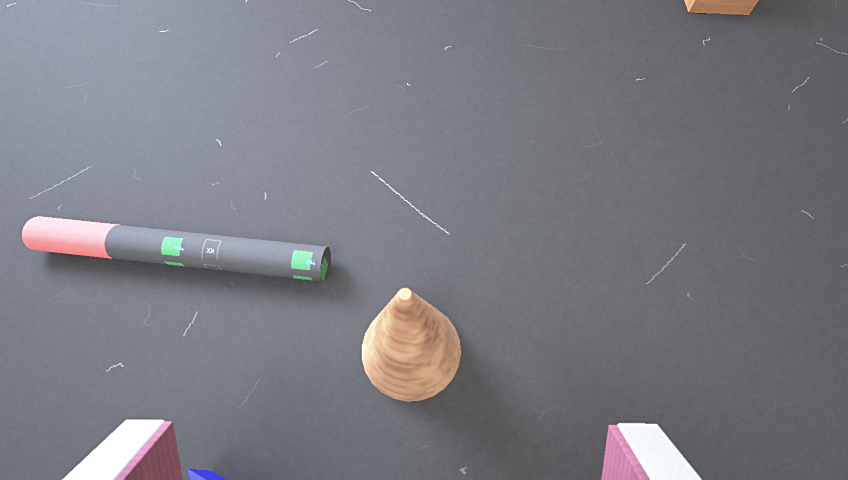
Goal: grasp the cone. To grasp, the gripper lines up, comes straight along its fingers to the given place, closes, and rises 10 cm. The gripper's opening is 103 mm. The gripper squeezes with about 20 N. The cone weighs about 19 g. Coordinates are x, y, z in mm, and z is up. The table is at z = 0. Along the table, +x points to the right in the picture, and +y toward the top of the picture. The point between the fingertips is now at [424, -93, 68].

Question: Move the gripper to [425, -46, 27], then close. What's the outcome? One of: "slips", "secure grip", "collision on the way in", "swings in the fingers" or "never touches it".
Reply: secure grip

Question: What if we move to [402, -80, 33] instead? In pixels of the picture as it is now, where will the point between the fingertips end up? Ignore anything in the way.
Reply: [333, 423]

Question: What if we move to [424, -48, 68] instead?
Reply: [396, 290]

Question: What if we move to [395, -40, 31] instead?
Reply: [325, 310]

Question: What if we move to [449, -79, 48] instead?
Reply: [482, 411]
